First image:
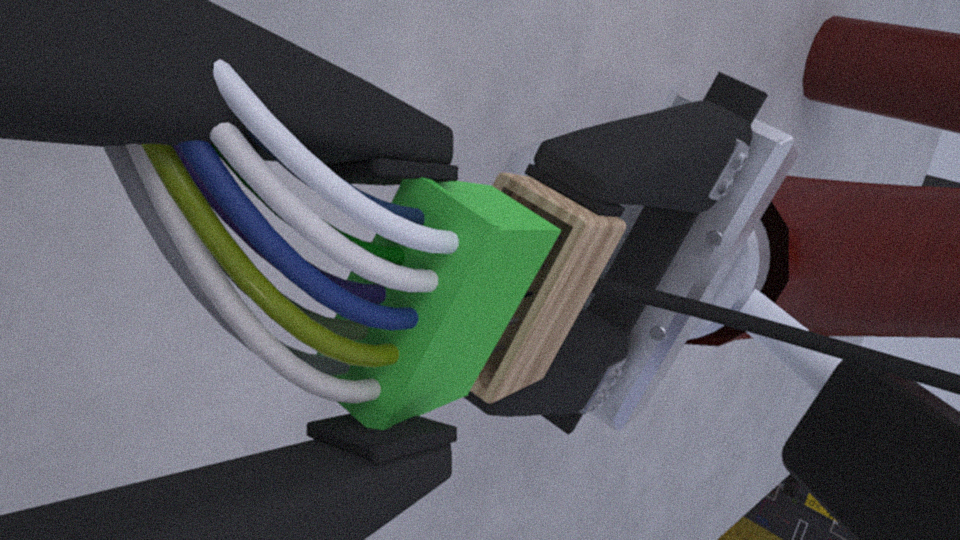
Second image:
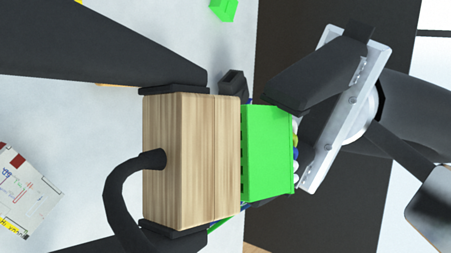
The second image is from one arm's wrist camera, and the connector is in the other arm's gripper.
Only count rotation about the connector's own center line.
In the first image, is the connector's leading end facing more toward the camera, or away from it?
away
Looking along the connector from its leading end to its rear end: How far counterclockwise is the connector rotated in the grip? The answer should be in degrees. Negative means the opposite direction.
31
